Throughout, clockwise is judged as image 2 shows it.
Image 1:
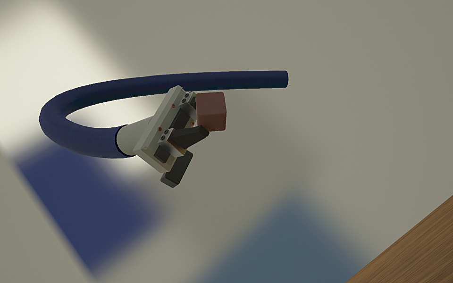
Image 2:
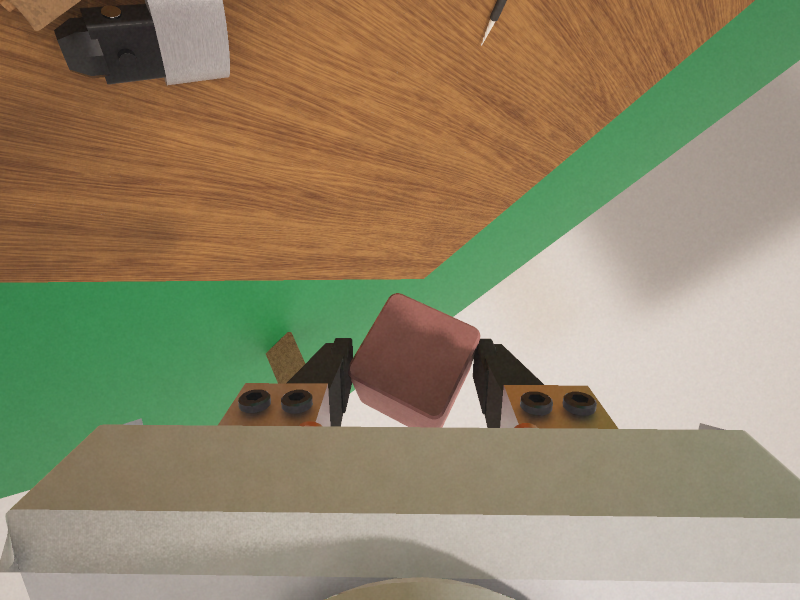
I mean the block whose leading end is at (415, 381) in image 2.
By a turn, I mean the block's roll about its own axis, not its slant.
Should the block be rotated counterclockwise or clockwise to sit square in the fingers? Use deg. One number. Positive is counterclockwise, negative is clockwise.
+27

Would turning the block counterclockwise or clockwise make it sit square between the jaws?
counterclockwise
